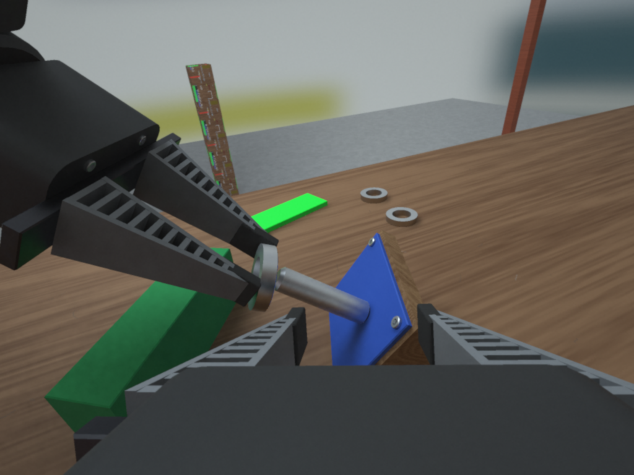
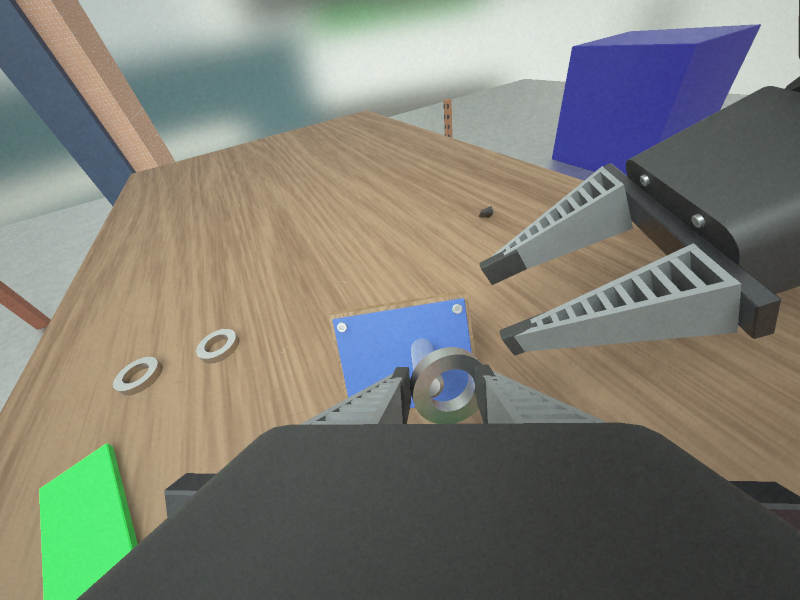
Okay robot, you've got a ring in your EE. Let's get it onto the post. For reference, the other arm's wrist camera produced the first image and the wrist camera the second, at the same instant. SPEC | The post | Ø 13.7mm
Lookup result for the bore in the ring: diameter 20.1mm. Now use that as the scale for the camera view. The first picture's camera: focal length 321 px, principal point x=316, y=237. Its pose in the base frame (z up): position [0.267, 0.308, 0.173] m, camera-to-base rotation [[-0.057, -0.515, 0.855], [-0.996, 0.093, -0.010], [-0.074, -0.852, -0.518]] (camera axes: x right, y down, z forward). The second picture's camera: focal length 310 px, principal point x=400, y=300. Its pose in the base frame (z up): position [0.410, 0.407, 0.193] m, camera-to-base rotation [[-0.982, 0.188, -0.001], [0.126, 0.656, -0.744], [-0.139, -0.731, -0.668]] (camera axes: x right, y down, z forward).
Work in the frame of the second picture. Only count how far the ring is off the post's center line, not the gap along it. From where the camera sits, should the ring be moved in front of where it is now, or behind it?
behind
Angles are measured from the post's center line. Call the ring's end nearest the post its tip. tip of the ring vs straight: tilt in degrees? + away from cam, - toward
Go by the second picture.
-11°
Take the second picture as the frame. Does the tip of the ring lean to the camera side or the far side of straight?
It leans to the camera side, by 11°.
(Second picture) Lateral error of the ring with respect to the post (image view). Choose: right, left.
Right
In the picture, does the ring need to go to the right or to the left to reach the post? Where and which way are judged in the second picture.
It needs to go to the left.
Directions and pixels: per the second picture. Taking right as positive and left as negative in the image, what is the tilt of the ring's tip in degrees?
-8°
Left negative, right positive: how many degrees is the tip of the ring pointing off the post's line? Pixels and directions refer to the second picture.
-8°
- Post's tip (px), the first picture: x=276, y=277
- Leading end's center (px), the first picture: x=269, y=278
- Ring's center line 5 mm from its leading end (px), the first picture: x=259, y=276
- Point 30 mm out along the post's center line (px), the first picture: x=223, y=255
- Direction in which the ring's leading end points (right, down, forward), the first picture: [0.93, 0.18, 0.32]
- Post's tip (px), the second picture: x=429, y=386
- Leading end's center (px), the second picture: x=446, y=381
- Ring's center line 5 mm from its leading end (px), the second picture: x=450, y=387
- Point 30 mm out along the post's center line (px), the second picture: x=437, y=422
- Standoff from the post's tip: 5.0 mm
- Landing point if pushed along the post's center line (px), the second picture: x=444, y=376
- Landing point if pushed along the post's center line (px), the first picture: x=278, y=282
